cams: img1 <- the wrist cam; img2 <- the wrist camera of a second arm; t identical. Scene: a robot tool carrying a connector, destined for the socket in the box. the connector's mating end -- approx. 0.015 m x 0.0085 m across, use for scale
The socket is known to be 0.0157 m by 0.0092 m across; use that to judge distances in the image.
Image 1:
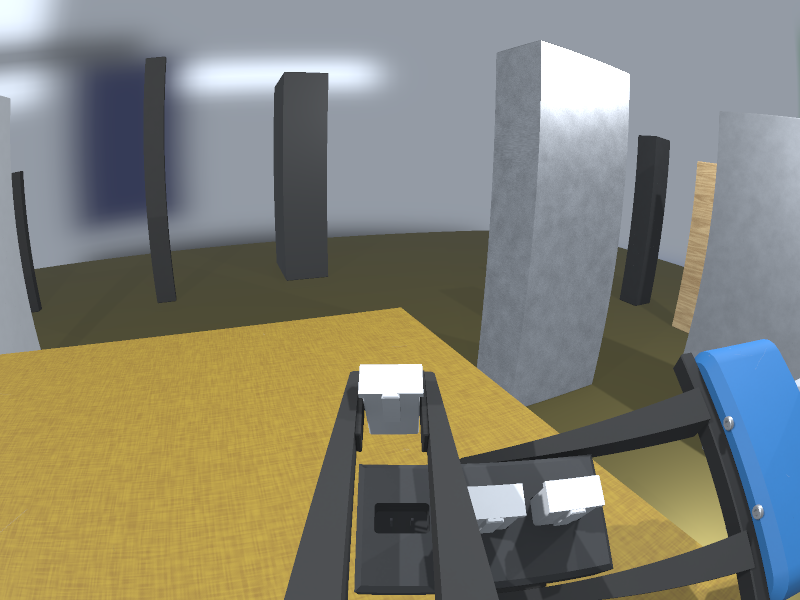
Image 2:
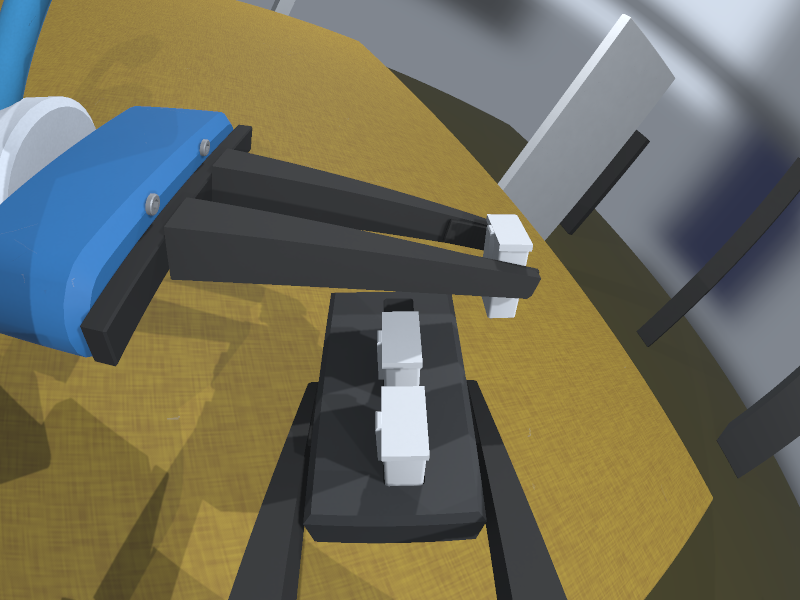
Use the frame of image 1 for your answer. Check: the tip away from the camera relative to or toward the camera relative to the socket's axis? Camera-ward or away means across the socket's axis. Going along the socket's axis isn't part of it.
away
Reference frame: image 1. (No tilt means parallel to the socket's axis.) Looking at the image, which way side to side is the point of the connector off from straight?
Right
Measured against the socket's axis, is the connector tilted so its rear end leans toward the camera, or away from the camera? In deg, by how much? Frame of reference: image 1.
0 deg
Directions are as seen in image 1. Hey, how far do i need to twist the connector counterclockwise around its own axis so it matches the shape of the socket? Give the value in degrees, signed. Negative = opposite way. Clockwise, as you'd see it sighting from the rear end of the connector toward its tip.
0
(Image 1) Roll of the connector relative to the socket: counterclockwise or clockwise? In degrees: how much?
0 deg
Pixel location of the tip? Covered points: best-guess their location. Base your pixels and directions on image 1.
(394, 422)
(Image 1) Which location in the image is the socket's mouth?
(402, 518)
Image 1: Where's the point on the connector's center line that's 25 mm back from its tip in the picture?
(390, 380)
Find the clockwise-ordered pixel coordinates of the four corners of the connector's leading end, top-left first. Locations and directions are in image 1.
(370, 410), (418, 410), (418, 434), (369, 434)
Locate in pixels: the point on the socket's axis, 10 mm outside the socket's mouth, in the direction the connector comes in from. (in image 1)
(402, 509)
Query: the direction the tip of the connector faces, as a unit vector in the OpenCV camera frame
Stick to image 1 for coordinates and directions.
[0.02, 0.68, 0.73]
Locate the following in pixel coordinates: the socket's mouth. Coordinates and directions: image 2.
(398, 315)
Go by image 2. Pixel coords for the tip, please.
(496, 302)
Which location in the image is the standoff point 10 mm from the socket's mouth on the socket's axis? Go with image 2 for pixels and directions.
(398, 290)
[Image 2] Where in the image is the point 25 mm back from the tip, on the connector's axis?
(508, 231)
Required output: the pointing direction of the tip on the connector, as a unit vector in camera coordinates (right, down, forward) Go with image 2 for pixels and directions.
[0.00, 0.77, 0.63]
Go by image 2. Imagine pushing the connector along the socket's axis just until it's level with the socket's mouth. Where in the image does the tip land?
(494, 308)
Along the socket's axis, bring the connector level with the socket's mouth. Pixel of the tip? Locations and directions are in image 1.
(394, 426)
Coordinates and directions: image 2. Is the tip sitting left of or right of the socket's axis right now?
right
